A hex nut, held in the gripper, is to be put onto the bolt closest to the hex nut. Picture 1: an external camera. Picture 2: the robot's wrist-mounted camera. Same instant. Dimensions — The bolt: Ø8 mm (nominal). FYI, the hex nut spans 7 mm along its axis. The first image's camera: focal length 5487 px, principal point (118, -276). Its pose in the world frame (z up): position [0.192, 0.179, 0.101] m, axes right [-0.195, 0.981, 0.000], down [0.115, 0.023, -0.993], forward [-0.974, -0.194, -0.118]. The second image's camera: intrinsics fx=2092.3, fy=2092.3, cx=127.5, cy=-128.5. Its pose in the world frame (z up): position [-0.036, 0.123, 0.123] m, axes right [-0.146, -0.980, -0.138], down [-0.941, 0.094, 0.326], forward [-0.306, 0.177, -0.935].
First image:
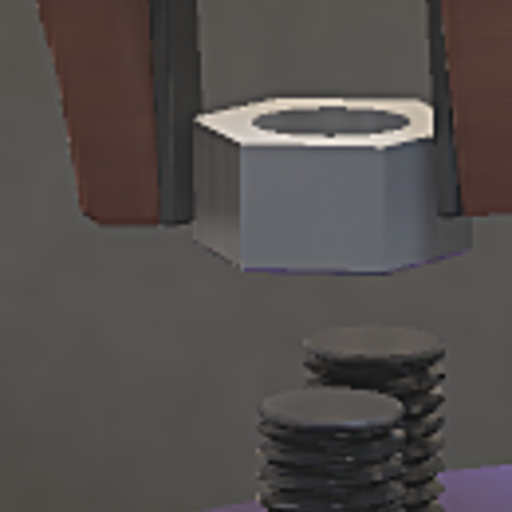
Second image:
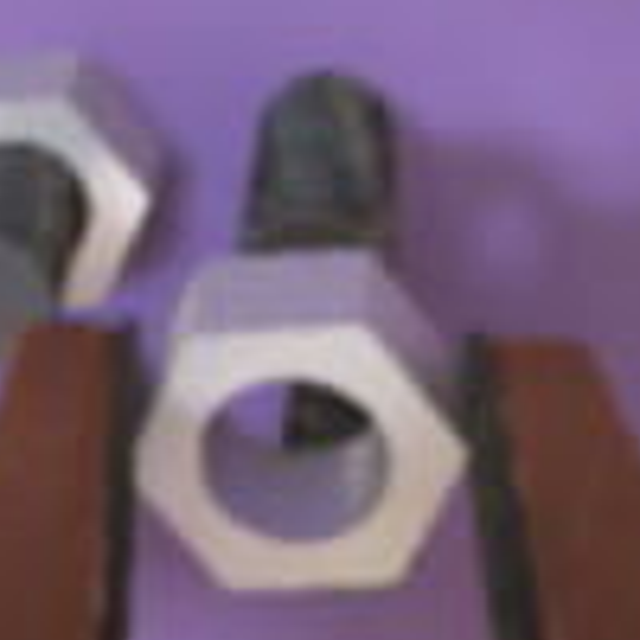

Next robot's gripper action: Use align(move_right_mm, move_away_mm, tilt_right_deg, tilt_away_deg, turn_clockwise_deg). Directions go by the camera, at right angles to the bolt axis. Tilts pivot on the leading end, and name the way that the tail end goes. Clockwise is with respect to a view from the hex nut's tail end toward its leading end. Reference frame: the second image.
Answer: align(0.0, 0.0, -1, 0, 0)

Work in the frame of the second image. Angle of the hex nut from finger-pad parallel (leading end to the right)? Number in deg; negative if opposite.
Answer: 5
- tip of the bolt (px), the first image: (331, 404)
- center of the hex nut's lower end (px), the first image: (332, 249)
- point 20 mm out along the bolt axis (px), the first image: (333, 29)
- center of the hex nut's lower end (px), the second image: (301, 374)
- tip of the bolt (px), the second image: (311, 282)
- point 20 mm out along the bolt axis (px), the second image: (284, 532)
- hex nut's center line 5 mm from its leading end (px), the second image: (296, 437)
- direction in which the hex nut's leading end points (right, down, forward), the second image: [0.13, -0.33, 0.94]
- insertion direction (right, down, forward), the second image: [0.14, -0.33, 0.94]
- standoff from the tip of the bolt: 8.3 mm
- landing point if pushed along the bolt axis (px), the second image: (311, 282)
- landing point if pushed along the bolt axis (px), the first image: (331, 404)

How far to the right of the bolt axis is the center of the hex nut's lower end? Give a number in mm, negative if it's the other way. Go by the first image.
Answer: 0.0
